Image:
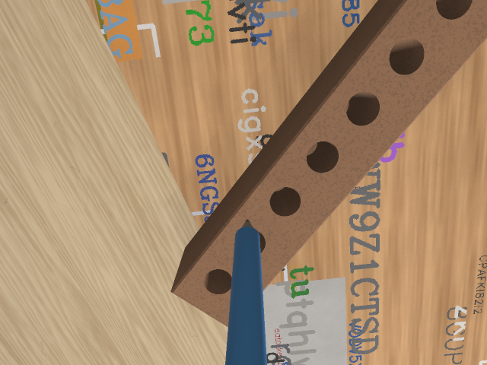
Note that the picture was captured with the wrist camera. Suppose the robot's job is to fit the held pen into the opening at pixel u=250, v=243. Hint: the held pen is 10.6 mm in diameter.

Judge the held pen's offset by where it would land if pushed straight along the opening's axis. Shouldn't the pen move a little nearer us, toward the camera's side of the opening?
No
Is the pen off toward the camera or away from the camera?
toward the camera
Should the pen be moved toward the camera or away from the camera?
away from the camera
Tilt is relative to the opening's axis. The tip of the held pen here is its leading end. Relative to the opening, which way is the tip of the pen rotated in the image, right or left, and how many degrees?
Right, 3 degrees
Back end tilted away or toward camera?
away
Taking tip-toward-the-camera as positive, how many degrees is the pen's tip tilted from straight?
6 degrees
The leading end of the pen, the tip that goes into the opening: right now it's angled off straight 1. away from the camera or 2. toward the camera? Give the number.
2
